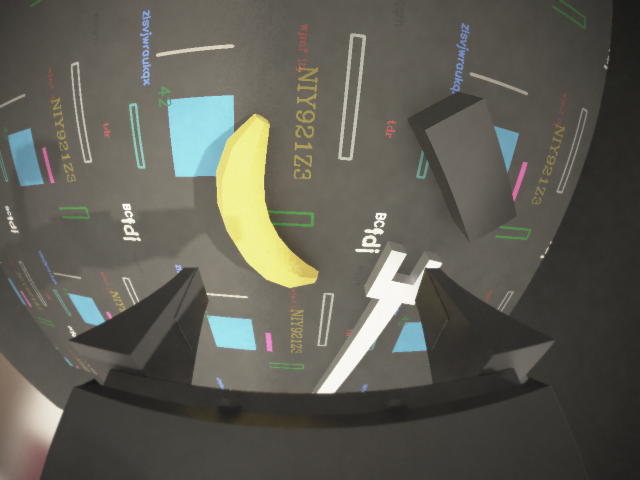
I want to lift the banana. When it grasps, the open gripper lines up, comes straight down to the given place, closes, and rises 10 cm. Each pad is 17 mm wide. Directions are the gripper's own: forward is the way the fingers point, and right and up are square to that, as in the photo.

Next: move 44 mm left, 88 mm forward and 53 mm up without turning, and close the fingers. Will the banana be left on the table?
Yes.

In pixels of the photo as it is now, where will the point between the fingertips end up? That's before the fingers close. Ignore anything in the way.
(233, 100)

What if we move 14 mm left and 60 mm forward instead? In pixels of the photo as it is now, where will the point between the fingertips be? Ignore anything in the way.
(284, 206)

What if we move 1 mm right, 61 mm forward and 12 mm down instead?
(313, 226)

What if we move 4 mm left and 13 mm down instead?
(300, 311)

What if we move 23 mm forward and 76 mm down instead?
(311, 352)

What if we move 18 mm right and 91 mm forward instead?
(341, 184)

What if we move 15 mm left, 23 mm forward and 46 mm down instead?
(282, 319)

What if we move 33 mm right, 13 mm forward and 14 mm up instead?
(402, 232)

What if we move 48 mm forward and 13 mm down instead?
(311, 240)
